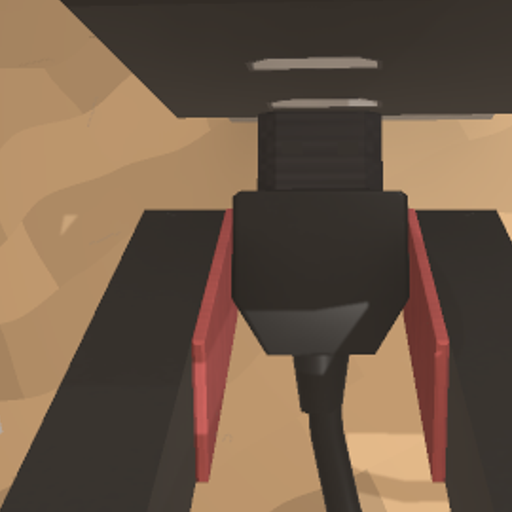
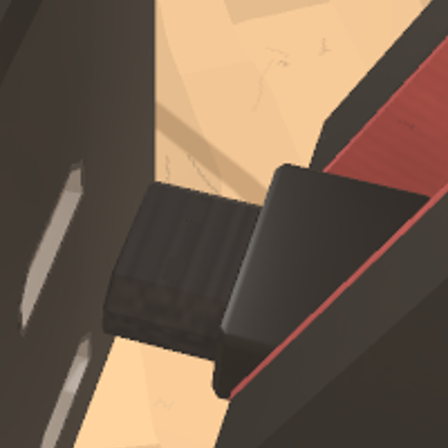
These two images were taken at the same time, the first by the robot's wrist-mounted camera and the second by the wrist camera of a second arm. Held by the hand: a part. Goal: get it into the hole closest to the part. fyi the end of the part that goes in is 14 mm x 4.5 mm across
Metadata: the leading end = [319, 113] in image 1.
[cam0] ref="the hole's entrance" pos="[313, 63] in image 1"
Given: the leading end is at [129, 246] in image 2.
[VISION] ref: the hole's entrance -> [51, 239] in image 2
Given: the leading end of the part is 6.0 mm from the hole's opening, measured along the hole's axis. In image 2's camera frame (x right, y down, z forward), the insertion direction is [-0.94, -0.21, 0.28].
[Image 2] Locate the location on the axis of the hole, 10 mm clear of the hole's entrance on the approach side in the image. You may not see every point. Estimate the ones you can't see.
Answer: [177, 268]

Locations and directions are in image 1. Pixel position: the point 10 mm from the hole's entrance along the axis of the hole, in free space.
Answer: [313, 149]

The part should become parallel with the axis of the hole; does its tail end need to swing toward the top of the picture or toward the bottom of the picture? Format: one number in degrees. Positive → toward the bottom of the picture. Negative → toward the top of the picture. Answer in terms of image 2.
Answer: -1

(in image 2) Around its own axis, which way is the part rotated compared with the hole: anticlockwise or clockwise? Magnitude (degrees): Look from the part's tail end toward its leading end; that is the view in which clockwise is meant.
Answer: 3 degrees clockwise

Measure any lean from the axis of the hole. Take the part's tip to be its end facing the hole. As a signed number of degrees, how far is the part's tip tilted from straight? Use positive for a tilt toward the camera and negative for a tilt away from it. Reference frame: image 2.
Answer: +2°

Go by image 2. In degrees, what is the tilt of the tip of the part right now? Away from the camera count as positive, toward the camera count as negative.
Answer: -2°

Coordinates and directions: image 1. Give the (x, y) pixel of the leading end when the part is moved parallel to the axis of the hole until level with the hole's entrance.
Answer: [319, 62]

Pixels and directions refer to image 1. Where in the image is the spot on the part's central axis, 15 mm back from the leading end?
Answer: [320, 247]

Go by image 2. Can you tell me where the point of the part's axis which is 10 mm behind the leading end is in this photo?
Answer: [257, 278]

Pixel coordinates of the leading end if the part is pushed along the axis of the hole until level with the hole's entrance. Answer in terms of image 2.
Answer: [54, 229]

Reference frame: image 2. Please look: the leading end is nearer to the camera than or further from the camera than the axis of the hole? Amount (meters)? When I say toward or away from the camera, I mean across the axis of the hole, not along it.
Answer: 0.0001 m further

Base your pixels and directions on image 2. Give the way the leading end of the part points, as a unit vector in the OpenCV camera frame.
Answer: [-0.94, -0.24, 0.25]

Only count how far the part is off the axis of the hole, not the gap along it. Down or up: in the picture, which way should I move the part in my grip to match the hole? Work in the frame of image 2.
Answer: down

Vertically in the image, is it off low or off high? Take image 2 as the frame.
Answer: High

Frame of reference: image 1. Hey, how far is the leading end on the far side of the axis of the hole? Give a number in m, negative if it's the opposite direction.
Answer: -0.0005
